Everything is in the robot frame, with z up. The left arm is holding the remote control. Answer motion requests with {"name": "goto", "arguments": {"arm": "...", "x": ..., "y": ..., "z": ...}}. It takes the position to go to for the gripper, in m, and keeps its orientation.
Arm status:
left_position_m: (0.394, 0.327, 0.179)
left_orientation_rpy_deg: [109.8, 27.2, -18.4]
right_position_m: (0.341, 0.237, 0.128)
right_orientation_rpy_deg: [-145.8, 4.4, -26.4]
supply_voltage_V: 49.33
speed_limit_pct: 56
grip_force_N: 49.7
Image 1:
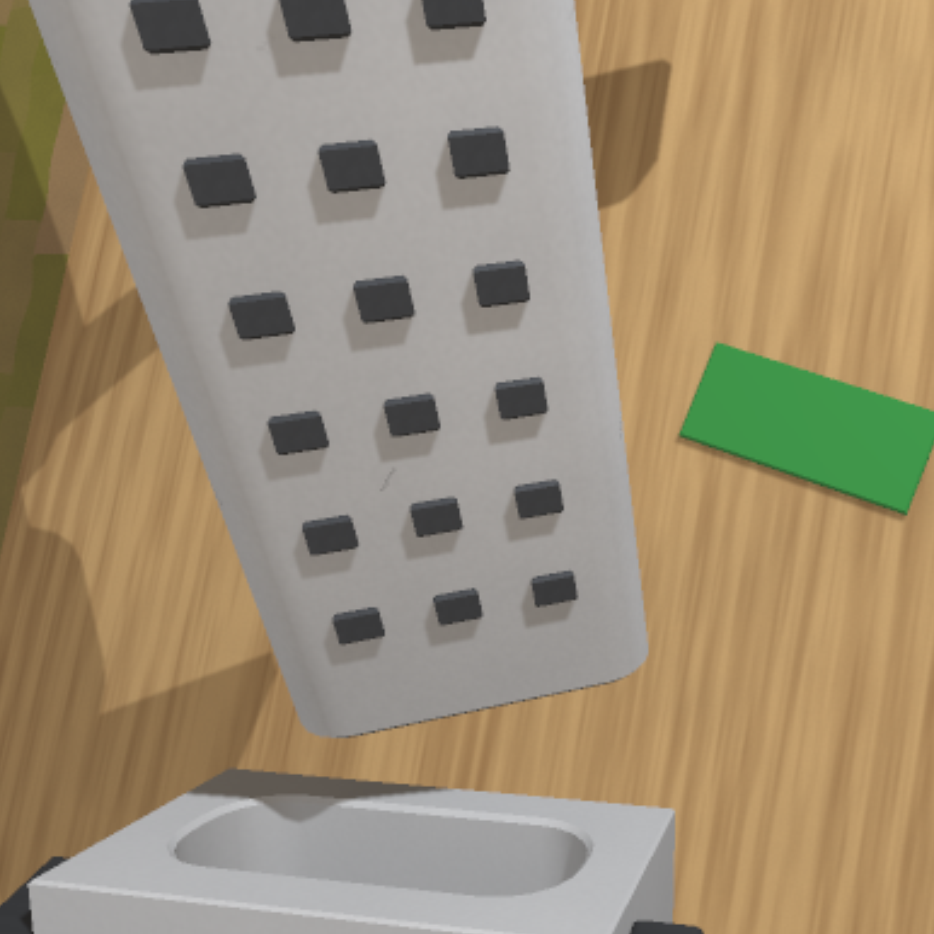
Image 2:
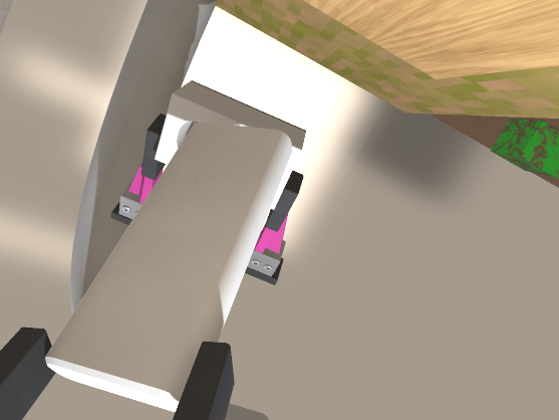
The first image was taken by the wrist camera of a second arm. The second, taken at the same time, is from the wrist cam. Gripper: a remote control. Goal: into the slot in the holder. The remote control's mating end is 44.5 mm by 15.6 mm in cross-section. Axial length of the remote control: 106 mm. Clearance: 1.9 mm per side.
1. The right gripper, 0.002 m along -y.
{"name": "goto", "arguments": {"arm": "right", "x": 0.341, "y": 0.235, "z": 0.128}}
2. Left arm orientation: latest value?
[109.8, 27.2, -18.4]
